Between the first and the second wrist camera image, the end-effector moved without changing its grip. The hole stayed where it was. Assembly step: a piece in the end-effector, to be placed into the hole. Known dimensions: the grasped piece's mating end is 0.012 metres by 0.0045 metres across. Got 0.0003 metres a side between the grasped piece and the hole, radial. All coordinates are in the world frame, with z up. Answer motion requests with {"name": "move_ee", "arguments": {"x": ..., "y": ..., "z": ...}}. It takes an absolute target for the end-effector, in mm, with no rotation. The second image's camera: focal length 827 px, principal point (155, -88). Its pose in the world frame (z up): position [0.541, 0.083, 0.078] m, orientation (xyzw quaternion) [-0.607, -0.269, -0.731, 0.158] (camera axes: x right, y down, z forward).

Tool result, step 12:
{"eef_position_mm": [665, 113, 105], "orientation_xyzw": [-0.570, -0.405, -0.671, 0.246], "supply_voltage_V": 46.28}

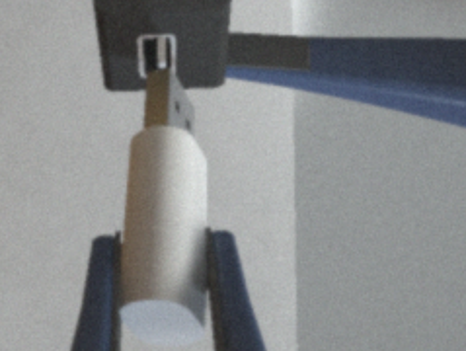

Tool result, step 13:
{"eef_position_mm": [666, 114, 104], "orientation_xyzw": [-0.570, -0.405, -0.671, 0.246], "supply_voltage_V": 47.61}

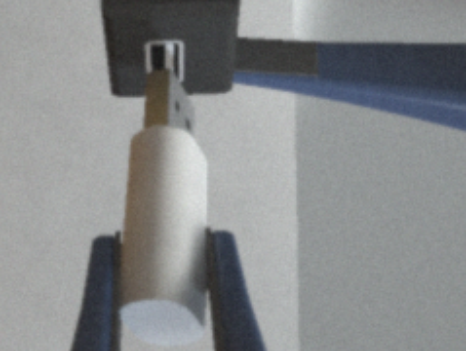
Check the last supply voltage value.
47.61 V

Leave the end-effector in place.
{"name": "move_ee", "arguments": {"x": 666, "y": 114, "z": 104}}
